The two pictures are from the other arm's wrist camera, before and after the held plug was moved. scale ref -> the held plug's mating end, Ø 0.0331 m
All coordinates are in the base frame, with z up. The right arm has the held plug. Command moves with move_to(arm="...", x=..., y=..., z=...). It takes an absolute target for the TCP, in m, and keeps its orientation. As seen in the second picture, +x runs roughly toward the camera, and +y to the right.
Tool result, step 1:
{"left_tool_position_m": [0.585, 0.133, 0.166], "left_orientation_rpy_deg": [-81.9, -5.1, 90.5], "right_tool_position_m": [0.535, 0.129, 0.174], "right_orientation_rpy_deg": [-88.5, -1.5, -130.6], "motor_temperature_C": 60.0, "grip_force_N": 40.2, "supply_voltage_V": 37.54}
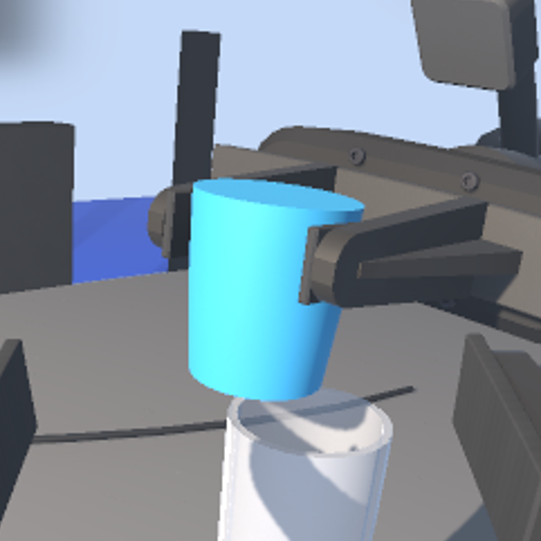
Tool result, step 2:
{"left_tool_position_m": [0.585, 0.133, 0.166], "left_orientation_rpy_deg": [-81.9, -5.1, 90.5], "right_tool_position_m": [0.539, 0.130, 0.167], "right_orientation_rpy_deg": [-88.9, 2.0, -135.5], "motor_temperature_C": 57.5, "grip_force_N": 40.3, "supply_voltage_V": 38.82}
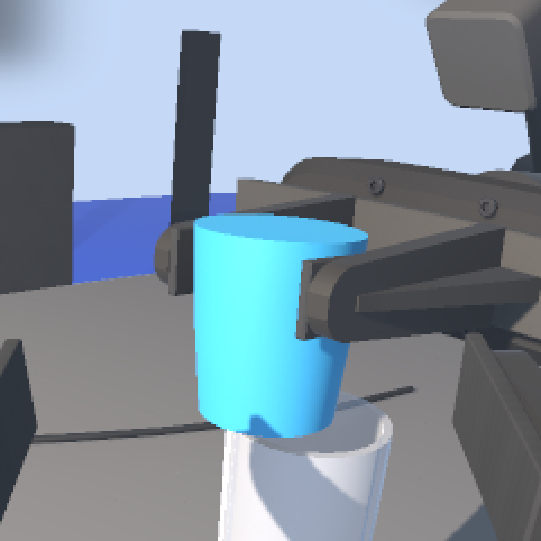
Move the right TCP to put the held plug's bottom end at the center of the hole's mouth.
move_to(arm="right", x=0.533, y=0.141, z=0.163)
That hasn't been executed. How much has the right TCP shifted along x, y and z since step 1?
[0.004, 0.001, -0.007]
